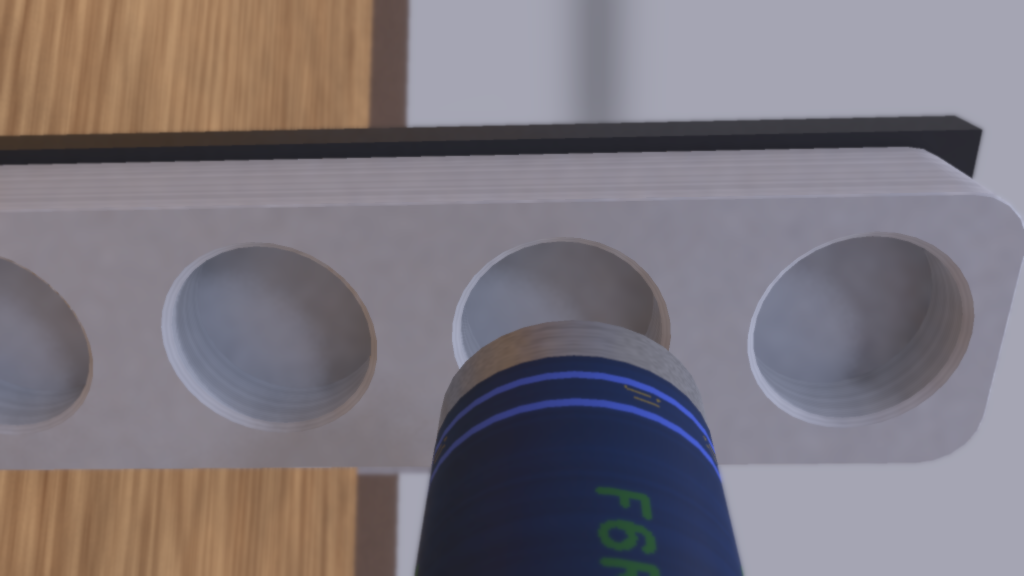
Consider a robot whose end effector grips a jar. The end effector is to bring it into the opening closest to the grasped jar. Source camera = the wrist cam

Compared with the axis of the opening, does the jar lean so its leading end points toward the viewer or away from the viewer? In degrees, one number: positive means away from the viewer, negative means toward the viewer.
-8
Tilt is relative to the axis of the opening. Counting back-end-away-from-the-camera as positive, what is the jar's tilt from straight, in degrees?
8 degrees
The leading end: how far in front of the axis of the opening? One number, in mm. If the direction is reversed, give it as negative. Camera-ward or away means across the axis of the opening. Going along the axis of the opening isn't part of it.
6.7
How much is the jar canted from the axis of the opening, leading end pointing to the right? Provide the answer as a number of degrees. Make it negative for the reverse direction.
1
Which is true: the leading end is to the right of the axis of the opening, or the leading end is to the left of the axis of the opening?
right
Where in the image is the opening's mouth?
x=560, y=339
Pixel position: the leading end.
x=571, y=416
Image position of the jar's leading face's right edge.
x=684, y=412
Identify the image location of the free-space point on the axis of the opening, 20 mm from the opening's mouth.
x=564, y=408
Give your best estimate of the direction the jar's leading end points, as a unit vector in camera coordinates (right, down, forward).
[0.03, -0.55, 0.84]
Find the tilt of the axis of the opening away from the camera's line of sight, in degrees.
28
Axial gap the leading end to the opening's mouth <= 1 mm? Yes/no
no
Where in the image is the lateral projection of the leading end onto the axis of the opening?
x=566, y=462
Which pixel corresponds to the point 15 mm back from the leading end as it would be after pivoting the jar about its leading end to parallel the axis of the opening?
x=576, y=497
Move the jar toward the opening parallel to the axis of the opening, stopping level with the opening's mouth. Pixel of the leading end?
x=564, y=300
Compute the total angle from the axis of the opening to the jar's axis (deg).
8
